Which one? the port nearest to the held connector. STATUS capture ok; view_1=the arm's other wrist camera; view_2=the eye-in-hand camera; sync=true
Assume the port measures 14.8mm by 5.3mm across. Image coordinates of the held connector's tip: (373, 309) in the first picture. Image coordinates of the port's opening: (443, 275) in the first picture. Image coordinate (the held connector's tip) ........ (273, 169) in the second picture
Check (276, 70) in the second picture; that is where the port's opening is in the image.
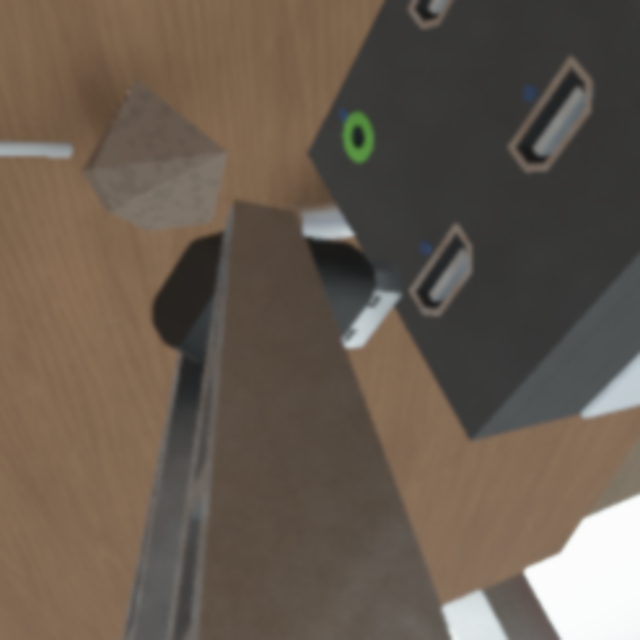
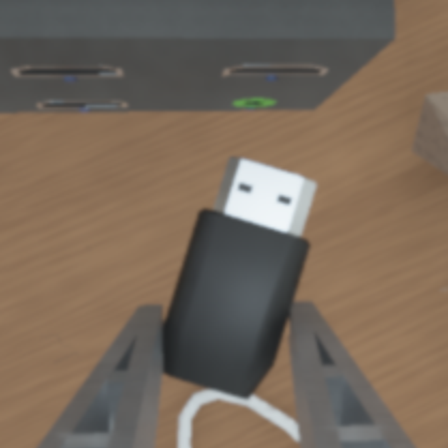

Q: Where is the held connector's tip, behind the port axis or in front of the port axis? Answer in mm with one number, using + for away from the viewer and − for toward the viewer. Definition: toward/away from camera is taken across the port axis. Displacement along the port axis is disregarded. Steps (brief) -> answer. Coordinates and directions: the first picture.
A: The first picture: tip at (373, 309), port at (443, 275)
The second picture: tip at (273, 169), port at (276, 70)
Let g be the gap along the axis, d the offset away from the first picture's camera, and s the offset downward in the first picture
s ≈ 3.1 mm
In the first picture it looks 10.2 mm out along the axis: 0.78 g + 0.62 d - 0.01 s = 10.2
In the second picture it looks -1.0 mm across the axis (right is positive): 0.76 d + 0.65 s = -1.0
Solving: g = 16.3 mm, d = -4.0 mm
Answer: -4.0
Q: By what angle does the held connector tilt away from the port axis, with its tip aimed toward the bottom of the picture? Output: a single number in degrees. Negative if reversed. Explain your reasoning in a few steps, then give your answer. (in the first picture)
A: Tip at (373, 309)
30 mm back along its center line: (213, 295)
If it were straight, that would be at (178, 341)
The difference has a component of 39.3 px toward the top of the picture
At about 8.19 px/mm, that's 39.3 / 8.19 = 4.8 mm
Its rear end leans asin(4.8 / 30) = 9° that way, so its tip points toward the bottom of the picture
Answer: 9
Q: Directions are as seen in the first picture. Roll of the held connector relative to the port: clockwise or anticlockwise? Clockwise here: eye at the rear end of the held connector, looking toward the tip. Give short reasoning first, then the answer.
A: Across its tip, its midline runs from (346, 345) to (401, 271)
Matched to the port, that would run from (342, 338) to (406, 278)
So it's rolled about 10° anticlockwise
Answer: anticlockwise
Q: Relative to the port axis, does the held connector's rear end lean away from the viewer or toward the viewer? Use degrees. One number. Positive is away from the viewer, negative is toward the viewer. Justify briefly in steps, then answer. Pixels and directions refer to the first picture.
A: If it were straight, the held connector would be seen about 56° from end-on
It's seen about 39° from end-on
Its rear end leans 56 - 39 = 17° toward the viewer, so its tip points away from the viewer
Answer: -17
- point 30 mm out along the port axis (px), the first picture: (270, 302)
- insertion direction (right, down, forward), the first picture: [0.89, -0.08, 0.45]
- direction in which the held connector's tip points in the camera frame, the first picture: [0.74, 0.14, 0.66]
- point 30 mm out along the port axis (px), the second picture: (282, 259)
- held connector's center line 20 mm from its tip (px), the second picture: (234, 294)
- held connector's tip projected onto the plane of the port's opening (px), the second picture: (269, 63)
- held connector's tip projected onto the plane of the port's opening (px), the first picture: (464, 294)
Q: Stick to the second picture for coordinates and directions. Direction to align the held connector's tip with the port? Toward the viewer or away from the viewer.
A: away
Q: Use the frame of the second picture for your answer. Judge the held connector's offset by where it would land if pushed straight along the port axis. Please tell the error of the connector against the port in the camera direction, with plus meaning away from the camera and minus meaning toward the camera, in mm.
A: -4.9 mm
